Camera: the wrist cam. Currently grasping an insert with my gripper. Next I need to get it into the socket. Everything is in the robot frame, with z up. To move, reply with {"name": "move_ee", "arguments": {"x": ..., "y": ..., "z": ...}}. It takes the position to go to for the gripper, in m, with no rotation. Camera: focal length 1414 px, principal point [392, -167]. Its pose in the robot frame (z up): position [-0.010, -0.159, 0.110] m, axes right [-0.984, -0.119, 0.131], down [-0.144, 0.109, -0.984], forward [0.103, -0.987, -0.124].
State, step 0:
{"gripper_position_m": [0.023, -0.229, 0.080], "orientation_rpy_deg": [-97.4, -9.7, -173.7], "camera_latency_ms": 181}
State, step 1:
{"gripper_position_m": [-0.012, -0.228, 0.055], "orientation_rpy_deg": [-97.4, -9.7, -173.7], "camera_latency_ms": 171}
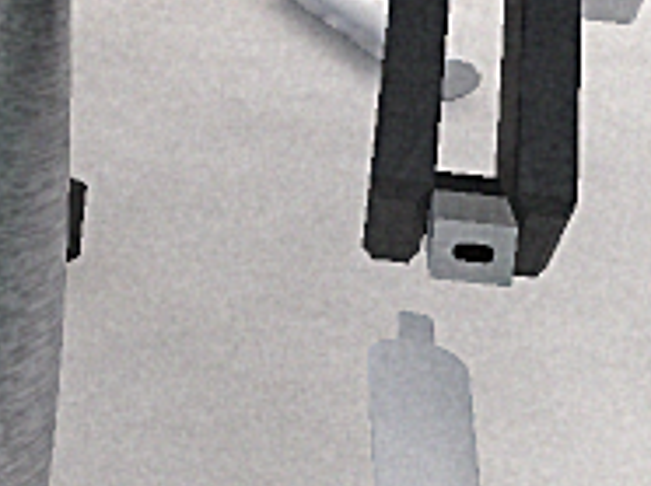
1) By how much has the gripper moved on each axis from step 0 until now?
[-0.035, 0.001, -0.025]

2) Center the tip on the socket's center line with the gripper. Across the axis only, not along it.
{"name": "move_ee", "arguments": {"x": -0.017, "y": -0.230, "z": 0.062}}

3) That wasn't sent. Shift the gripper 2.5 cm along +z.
{"name": "move_ee", "arguments": {"x": -0.012, "y": -0.228, "z": 0.080}}
